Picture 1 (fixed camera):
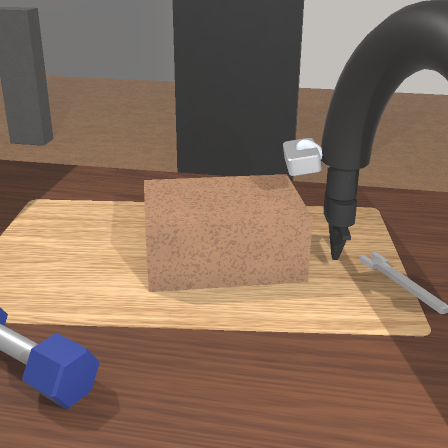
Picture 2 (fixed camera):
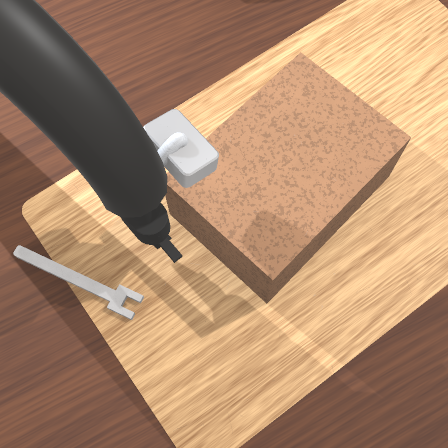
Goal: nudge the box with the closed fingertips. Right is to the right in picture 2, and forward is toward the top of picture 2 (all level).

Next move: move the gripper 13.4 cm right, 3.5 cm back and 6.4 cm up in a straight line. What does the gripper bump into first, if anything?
The box
